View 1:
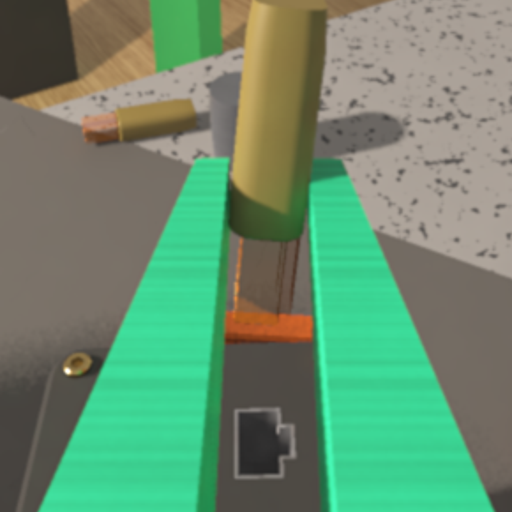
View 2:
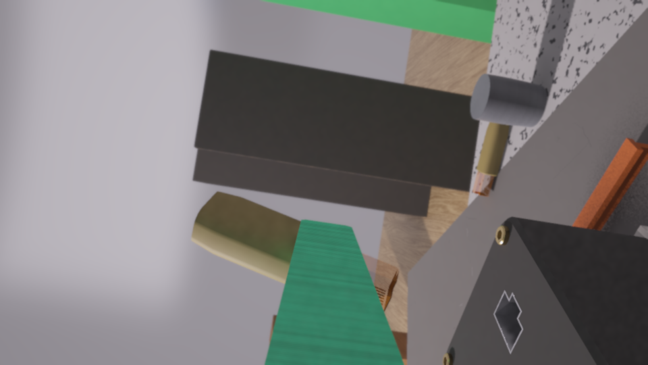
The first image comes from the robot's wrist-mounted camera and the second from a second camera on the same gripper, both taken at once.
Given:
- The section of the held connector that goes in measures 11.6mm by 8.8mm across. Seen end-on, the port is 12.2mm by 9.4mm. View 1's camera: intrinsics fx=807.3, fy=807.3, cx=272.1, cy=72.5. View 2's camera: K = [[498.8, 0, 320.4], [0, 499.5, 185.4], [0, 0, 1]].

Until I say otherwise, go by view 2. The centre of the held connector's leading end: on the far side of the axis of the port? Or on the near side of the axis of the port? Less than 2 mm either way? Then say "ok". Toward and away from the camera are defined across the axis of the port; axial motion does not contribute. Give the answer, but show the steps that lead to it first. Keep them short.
View 2: tip at (390, 291), port at (507, 321)
View 1: tip at (255, 304), port at (258, 442)
Let g be the gap along the axis, d the offset away from view 2's camera, and s the offset downward in view 2
s ≈ -3.0 mm
In view 2 it looks 26.9 mm out along the axis: 0.89 g + 0.45 d + 0.01 s = 26.9
In view 1 it looks -0.1 mm across the axis (right is positive): -0.65 d - 0.76 s = -0.1
Solving: g = 28.4 mm, d = 3.7 mm
=> far side
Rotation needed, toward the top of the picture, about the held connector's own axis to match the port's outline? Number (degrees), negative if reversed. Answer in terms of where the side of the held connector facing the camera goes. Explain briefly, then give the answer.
Across its tip, its midline runs from (384, 304) to (396, 278)
Matched to the port, that would run from (383, 304) to (396, 278)
So it's rolled about 2° toward the bottom of the picture
=> +2
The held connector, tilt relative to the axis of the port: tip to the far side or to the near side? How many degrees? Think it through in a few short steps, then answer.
If it were straight, the held connector would be seen about 76° from end-on
It's seen about 83° from end-on
Its rear end leans 83 - 76 = 7° to the far side, so its tip points to the near side
=> near side, 7 deg
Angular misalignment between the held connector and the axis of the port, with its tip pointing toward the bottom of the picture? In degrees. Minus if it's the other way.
+14
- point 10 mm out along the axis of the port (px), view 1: (257, 404)
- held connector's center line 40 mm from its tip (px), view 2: (239, 229)
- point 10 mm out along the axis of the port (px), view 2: (467, 315)
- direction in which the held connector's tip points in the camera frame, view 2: [0.93, 0.37, -0.08]
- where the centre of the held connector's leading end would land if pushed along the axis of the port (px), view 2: (501, 307)
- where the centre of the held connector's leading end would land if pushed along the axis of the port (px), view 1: (257, 418)
